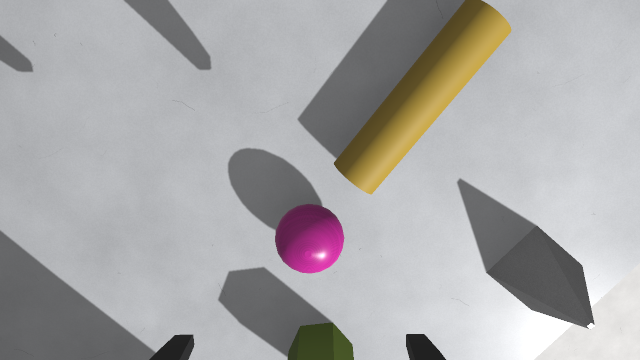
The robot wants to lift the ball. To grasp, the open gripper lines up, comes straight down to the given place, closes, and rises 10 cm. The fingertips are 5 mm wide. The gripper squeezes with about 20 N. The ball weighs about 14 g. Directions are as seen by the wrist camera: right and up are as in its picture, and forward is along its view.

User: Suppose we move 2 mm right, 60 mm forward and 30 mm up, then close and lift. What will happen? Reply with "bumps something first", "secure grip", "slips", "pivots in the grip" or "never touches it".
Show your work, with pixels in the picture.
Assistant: Open fingertips: (233, 234) and (384, 233)
Their height above the table: 21 mm
Way in: clear.
The fingers overlap it by 15 mm from their tips.
Width at the pads: 34 mm
Once gripped, the pads press on it about 15° from head-on.
Weight: about 14 g
Center of mass: (309, 238), 4 mm horizontally from the middle of where it's gripped
The pads can hold that.
Answer: secure grip
